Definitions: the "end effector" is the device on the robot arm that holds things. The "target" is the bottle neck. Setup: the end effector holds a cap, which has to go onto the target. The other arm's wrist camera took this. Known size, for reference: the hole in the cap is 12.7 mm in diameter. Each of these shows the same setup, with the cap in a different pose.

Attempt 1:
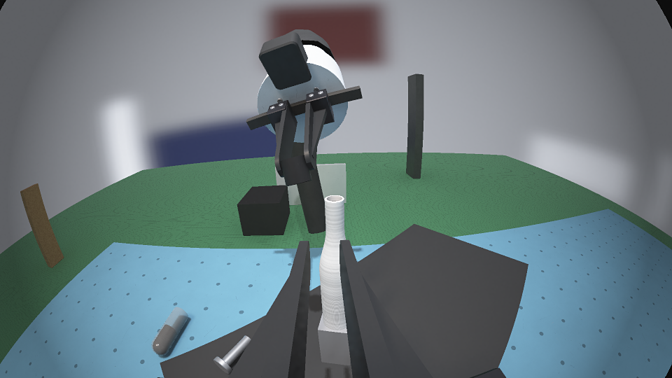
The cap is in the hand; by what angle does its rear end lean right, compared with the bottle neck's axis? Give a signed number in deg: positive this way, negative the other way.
-10
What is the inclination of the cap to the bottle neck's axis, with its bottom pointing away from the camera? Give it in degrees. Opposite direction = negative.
-15
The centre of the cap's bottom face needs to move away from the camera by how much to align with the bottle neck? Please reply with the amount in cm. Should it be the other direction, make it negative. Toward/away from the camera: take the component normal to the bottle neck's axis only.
-1.61
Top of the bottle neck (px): (334, 198)

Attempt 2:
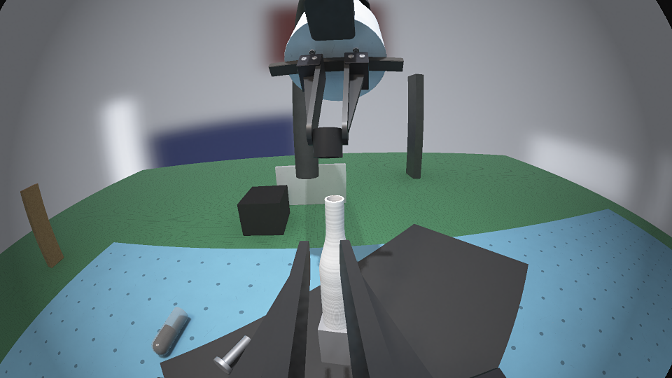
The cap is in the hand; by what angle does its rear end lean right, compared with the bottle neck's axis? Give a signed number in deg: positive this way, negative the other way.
1
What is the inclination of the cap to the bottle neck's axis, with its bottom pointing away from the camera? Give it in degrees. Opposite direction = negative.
-14
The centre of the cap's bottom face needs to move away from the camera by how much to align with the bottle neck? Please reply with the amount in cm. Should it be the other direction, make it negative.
-0.51
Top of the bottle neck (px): (334, 198)

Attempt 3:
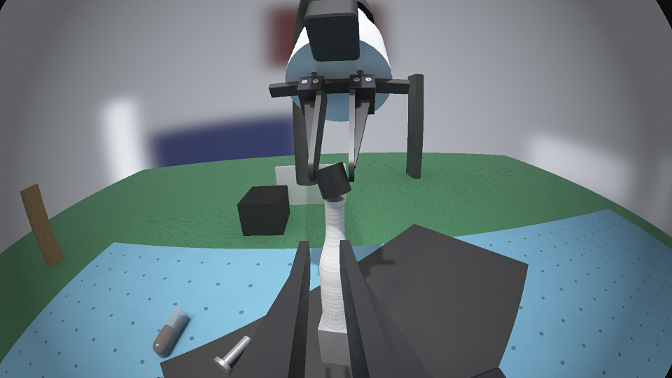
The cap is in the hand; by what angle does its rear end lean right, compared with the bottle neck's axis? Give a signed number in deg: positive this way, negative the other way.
-17
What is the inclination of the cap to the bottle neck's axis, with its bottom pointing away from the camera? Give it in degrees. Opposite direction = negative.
-12
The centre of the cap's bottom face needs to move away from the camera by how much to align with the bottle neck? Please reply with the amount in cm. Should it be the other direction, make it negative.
0.34
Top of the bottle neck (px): (334, 198)
